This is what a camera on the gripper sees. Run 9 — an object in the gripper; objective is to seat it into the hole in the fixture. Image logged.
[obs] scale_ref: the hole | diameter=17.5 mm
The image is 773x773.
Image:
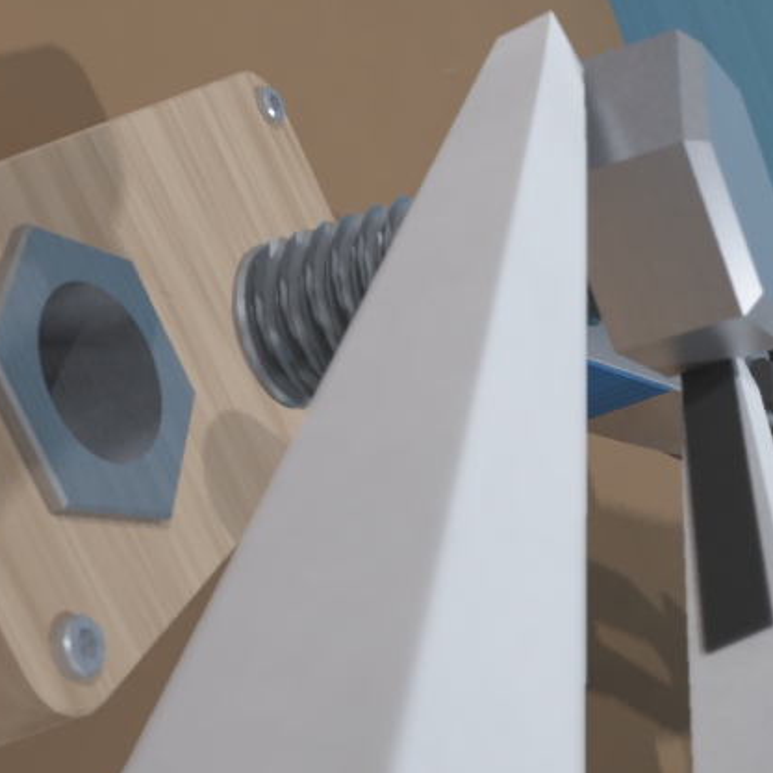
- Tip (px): (276, 327)
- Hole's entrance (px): (103, 371)
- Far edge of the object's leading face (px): (311, 312)
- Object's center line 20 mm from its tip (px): (475, 267)
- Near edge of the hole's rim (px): (48, 392)
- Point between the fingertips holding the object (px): (633, 212)
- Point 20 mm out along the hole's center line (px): (294, 293)
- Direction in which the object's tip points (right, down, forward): [-0.93, 0.30, 0.22]
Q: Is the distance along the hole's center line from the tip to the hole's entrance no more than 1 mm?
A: No
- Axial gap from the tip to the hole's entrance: 15.7 mm
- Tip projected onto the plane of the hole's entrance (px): (130, 386)
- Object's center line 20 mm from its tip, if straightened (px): (472, 248)
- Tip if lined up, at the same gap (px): (252, 310)
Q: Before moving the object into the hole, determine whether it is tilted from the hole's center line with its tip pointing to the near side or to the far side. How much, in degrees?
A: 3° to the far side
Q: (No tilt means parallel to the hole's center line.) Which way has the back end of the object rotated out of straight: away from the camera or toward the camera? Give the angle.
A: Toward the camera, 3°
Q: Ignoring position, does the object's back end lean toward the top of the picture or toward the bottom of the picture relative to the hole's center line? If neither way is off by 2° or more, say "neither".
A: Down
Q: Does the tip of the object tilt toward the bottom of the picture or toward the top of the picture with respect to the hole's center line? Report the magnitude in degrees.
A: 5° up
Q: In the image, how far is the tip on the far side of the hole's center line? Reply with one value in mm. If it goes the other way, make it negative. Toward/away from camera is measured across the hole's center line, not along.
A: 3.2
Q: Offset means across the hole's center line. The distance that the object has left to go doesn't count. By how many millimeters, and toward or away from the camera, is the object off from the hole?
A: 3.2 mm away from the camera.
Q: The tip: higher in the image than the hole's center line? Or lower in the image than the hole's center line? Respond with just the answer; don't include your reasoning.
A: Lower
